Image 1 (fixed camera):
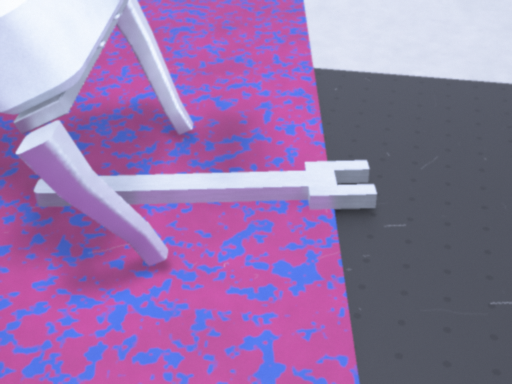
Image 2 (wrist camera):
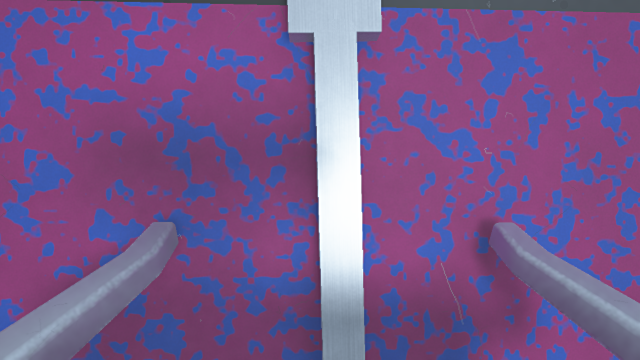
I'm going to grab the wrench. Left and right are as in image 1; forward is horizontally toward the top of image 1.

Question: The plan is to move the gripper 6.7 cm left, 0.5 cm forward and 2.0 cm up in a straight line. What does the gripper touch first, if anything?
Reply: Nothing
